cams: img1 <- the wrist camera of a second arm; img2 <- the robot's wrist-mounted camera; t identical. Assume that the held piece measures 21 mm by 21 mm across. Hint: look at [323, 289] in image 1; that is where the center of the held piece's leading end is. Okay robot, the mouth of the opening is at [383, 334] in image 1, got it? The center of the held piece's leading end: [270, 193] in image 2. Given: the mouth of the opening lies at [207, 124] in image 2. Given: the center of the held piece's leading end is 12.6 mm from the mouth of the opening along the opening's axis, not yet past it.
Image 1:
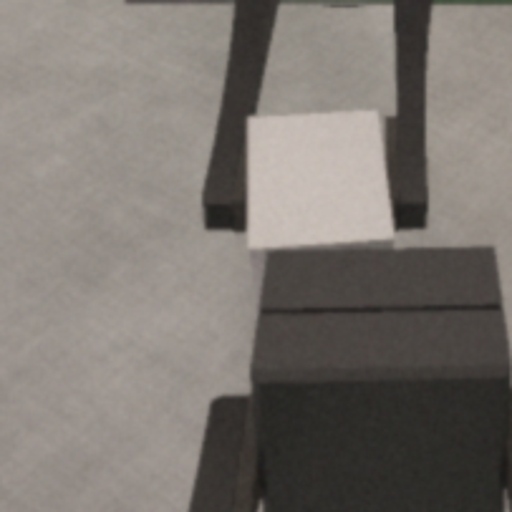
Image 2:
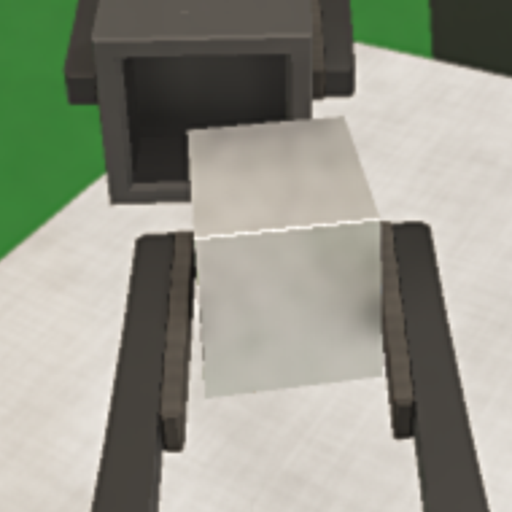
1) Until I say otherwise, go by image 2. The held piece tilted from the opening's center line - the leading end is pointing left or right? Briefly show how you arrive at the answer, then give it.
Leading end at [270, 193]
20 mm back along its center line: [285, 274]
If it were straight, that would be at [271, 307]
The difference has a component of 13.0 px right
At about 8.29 px/mm, that's 13.0 / 8.29 = 1.6 mm
Its tail end leans asin(1.6 / 20) = 5° that way, so its leading end points left
Answer: Left

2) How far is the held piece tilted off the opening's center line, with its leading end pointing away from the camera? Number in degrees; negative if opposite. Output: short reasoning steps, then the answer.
Leading end at [270, 193]
20 mm back along its center line: [285, 274]
If it were straight, that would be at [271, 307]
The difference has a component of 28.6 px toward the camera
At about 5.95 px/mm, that's 28.6 / 5.95 = 4.8 mm
Its tail end leans asin(4.8 / 20) = 14° that way, so its leading end points away from the camera
Answer: 14

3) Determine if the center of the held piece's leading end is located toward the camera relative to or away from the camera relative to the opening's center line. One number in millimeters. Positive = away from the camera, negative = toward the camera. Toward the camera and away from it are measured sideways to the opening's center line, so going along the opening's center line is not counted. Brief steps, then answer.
Image 2: leading end at [270, 193], opening at [207, 124]
Image 1: leading end at [323, 289], opening at [383, 334]
Let g be the gap along the axis, d the offset away from image 2's camera, and s the offset to the right in image 2
s ≈ 9.0 mm
In image 2 it looks 8.8 mm out along the axis: 0.63 g + 0.77 d - 0.03 s = 8.8
In image 1 it looks 6.7 mm out along the axis: 0.66 g - 0.75 d - 0.05 s = 6.7
Solving: g = 12.6 mm, d = 1.5 mm
Answer: 1.5

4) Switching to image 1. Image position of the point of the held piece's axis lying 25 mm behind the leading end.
[315, 168]

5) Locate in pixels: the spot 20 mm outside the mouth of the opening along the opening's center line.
[382, 247]

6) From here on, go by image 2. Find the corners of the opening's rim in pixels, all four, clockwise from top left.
[121, 62], [285, 58], [287, 182], [133, 187]

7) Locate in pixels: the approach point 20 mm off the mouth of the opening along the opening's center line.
[201, 223]

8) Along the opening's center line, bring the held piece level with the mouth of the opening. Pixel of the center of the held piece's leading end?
[269, 133]

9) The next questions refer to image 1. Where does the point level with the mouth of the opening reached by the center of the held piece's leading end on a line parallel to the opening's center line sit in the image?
[319, 346]
